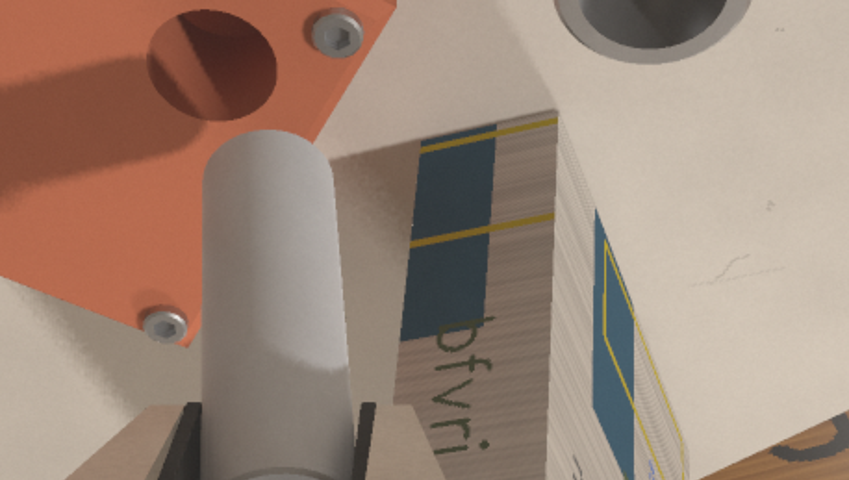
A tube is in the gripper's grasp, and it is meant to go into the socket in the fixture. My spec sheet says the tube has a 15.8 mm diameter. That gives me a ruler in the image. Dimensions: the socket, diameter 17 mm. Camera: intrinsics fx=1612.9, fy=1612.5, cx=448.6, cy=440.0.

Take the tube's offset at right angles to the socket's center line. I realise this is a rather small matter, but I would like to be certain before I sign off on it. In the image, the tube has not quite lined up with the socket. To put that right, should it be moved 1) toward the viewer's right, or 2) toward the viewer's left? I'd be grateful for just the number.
2

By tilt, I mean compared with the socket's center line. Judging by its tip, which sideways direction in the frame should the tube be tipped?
Right
